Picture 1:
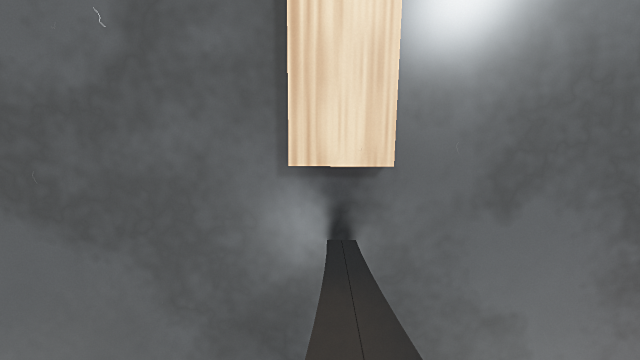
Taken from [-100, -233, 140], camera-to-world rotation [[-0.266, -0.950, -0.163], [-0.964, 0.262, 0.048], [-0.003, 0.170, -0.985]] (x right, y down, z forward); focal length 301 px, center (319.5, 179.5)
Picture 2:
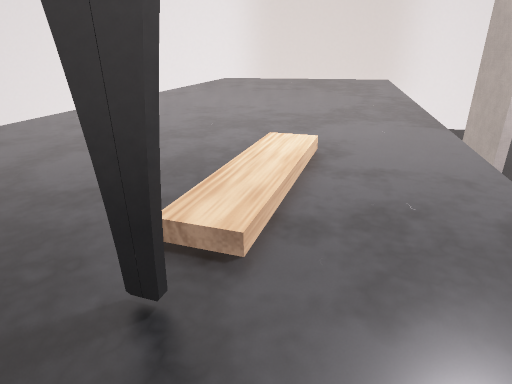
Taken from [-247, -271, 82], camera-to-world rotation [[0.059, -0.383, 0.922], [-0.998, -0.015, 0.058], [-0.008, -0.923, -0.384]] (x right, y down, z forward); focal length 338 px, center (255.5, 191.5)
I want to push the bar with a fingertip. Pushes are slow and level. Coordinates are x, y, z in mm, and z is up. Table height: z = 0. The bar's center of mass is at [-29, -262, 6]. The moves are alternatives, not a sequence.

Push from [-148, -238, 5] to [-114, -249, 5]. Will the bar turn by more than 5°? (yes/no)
no

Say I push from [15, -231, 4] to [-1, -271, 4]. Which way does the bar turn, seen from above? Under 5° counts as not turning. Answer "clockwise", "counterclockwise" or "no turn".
clockwise

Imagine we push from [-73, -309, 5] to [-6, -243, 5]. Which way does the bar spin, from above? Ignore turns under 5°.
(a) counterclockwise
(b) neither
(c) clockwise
b

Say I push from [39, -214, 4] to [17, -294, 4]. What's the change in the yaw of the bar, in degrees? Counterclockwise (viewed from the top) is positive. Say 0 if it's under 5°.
-26

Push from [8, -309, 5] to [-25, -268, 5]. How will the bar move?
It slides, and turns counterclockwise by about 10° (seen from above).

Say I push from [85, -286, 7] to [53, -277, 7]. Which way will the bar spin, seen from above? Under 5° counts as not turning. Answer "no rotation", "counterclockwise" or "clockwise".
no rotation

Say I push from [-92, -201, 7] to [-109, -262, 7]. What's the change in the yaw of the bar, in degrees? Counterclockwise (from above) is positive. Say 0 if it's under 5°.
24

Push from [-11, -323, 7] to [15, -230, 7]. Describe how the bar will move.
It slides, and turns counterclockwise by about 40° (seen from above).

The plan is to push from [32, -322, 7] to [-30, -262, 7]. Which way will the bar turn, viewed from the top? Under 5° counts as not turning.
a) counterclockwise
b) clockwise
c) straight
a

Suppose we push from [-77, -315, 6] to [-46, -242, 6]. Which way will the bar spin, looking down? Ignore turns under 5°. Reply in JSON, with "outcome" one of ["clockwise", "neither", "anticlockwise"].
{"outcome": "clockwise"}

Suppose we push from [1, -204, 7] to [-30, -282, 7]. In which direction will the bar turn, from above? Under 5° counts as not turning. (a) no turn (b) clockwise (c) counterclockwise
b

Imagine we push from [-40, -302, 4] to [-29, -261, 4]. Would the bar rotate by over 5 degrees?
No.
